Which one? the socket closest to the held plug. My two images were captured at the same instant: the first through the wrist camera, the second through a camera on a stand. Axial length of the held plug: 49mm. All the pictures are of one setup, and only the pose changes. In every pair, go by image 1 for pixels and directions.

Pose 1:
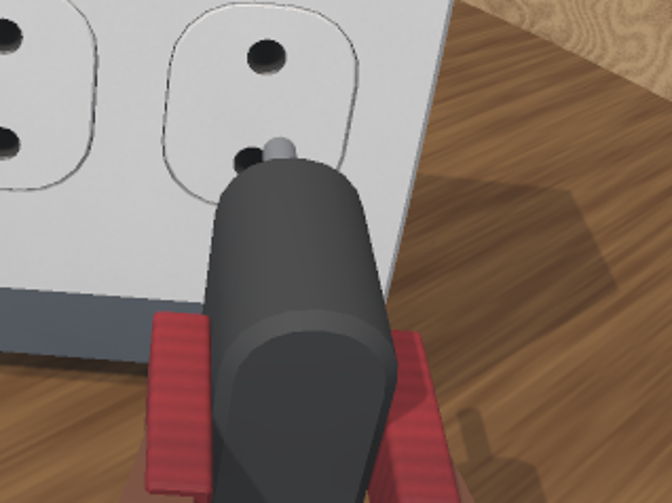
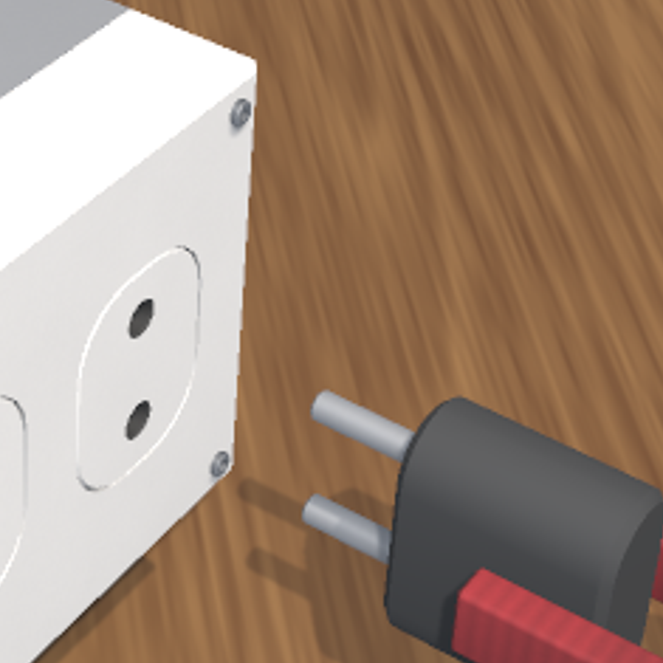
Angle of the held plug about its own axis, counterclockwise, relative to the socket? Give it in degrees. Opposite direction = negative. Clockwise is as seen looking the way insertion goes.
0

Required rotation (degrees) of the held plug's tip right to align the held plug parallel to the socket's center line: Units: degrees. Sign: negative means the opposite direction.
0

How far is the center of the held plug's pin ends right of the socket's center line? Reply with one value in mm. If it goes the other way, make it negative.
0.0

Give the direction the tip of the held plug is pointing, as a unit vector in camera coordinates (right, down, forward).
[0.02, -0.61, 0.79]

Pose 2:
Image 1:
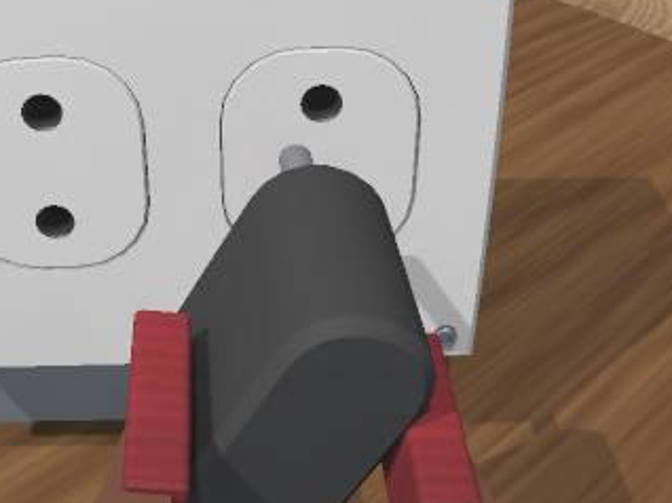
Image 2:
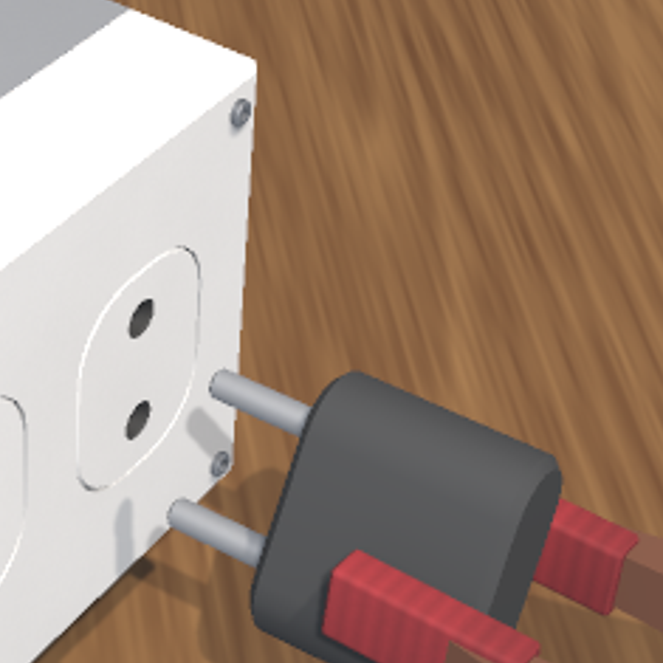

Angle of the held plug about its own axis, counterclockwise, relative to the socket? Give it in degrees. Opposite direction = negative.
-30

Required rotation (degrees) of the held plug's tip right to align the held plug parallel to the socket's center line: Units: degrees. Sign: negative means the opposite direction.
+2

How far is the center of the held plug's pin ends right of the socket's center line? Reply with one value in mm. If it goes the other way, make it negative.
-9.6

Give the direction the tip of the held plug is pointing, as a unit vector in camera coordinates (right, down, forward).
[-0.02, -0.61, 0.79]
